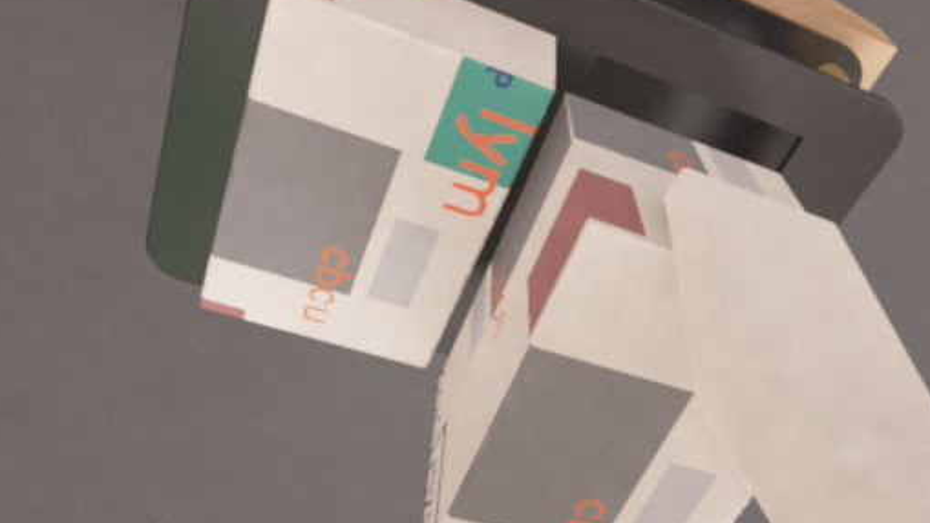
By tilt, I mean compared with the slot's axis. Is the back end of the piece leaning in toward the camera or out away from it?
toward
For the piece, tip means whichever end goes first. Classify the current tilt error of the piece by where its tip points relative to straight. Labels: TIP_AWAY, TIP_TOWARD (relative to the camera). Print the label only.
TIP_AWAY
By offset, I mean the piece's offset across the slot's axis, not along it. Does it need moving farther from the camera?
No.
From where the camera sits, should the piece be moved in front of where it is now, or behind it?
in front
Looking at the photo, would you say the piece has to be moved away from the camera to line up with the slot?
No
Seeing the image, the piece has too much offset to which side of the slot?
The left
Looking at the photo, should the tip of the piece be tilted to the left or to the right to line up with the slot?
To the right.
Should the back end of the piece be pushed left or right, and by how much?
Left, 3.8°
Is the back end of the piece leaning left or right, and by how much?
Right, 3.8°
